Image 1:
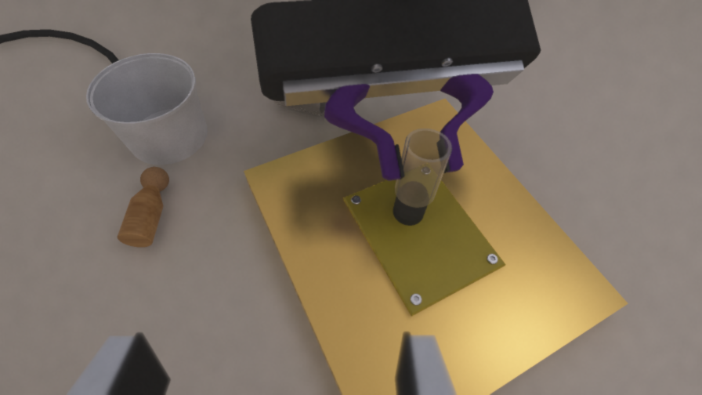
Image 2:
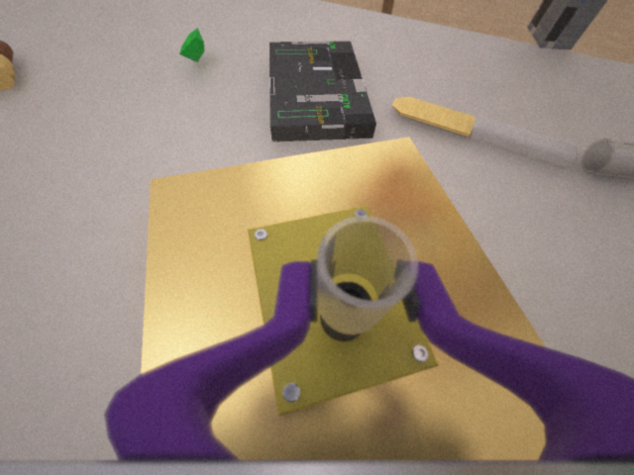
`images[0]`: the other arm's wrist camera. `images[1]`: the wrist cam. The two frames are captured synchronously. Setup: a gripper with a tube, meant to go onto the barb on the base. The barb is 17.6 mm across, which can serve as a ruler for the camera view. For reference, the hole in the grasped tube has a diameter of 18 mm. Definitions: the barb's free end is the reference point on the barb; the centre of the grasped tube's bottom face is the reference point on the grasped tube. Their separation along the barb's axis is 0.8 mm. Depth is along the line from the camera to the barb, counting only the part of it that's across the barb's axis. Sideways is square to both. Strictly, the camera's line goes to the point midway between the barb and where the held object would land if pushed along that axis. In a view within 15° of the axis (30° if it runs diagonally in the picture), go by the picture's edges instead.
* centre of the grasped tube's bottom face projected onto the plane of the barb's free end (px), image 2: (349, 301)
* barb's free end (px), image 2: (349, 301)
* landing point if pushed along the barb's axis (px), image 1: (414, 192)
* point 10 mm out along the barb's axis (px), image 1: (417, 181)
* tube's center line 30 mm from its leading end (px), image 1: (426, 151)
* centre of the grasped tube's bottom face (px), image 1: (414, 191)
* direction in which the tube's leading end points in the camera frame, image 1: [-0.06, 0.60, 0.80]
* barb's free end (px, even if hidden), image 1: (414, 192)
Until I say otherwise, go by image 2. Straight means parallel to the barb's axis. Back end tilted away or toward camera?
toward
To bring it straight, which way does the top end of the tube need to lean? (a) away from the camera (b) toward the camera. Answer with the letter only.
a
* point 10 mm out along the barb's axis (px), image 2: (354, 290)
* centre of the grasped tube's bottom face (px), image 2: (350, 300)
